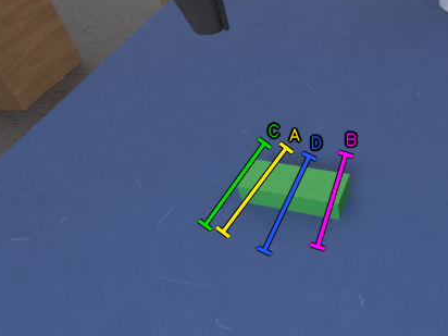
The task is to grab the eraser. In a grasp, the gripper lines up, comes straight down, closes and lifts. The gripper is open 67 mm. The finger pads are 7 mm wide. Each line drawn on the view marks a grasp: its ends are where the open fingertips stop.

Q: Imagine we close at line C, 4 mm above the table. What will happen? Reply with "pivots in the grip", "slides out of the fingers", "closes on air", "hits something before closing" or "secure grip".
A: closes on air
